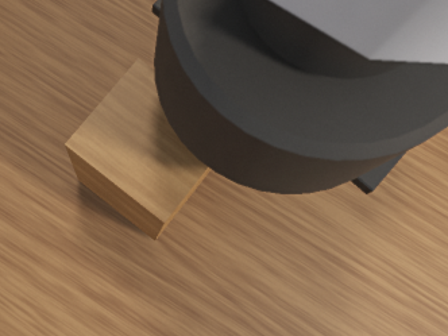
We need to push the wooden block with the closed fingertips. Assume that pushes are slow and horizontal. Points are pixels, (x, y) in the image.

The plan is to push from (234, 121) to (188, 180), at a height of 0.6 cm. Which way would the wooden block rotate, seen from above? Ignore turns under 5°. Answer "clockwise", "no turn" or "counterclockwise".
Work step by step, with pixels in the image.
In the image, it goes mostly down.
The center of mass is at (147, 158). Projected to the push's height, it's at (145, 172).
The push's line passes right of the center of mass.
Pushing down, right of the center of mass, turns it clockwise.
Answer: clockwise
